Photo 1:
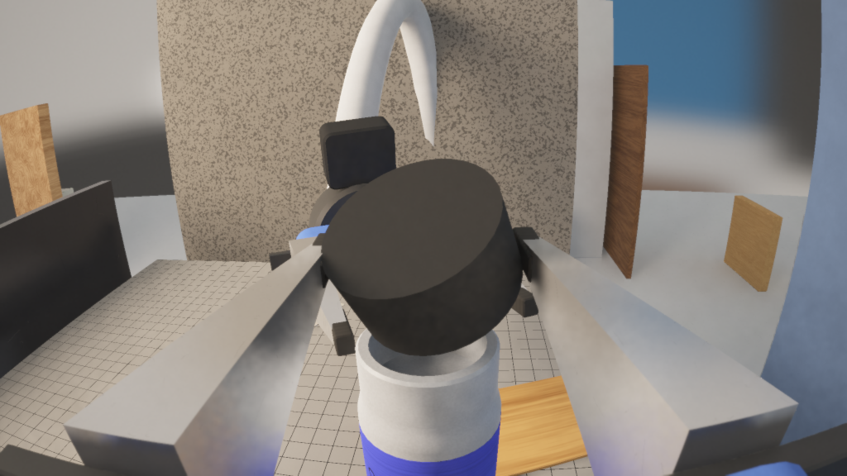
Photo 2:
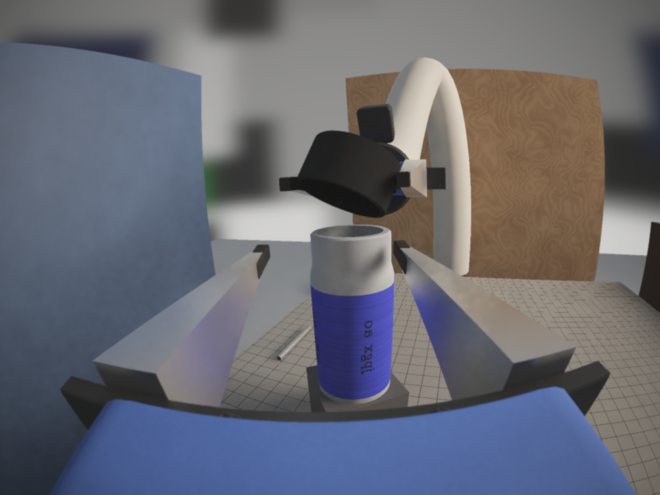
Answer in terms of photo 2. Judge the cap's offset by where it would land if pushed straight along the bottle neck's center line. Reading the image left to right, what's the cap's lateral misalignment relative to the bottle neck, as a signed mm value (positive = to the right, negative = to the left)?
-5 mm

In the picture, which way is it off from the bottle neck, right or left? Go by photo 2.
left

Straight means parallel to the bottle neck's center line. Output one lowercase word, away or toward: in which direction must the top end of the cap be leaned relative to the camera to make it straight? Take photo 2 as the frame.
toward

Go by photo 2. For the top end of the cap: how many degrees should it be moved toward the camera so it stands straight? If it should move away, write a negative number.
+19°

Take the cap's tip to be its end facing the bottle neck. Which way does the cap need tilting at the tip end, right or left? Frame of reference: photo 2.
Right

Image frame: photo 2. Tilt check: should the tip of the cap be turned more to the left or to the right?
right

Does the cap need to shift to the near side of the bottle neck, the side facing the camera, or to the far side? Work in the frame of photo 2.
far
